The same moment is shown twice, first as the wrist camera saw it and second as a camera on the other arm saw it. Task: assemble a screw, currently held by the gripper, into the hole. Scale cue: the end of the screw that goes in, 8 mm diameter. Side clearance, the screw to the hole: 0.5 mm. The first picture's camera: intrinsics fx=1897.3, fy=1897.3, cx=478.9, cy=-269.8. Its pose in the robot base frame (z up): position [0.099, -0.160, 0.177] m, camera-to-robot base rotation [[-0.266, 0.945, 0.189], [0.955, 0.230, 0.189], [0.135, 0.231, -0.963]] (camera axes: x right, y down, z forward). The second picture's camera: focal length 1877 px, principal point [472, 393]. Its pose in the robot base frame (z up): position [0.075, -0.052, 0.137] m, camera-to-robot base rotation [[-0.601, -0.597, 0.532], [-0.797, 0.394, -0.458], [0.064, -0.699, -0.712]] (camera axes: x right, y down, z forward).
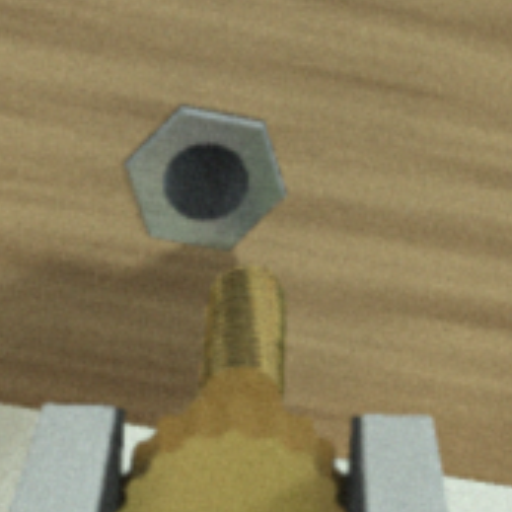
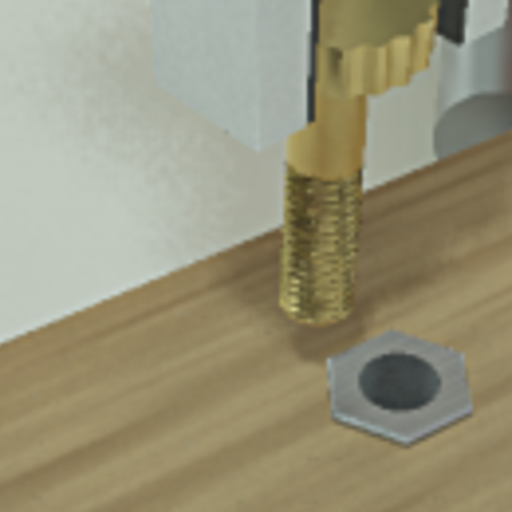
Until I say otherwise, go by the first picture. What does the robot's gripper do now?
Tilt the screw's tail end 3° right, pivoting on its tip. Shift the screw 4 mm left and 8 mm toward the camera. Then push it straight in.

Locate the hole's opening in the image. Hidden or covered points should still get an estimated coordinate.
[206, 182]

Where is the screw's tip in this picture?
[247, 298]

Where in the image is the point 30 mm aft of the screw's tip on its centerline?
[234, 480]

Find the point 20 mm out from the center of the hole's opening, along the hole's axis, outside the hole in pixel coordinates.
[205, 279]

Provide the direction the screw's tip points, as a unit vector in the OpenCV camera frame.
[-0.08, -0.23, 0.97]

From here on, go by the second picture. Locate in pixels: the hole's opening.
[399, 381]

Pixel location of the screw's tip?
[317, 302]

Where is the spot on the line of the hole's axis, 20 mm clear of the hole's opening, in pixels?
[406, 241]

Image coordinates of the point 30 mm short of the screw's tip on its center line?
[330, 60]

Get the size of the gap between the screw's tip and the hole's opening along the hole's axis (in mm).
9 mm

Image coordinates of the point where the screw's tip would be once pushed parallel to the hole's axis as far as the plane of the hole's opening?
[316, 364]

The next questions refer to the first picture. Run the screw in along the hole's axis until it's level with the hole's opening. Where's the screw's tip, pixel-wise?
[245, 253]

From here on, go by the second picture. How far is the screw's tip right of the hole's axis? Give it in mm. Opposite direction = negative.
-9

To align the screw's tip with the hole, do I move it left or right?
right
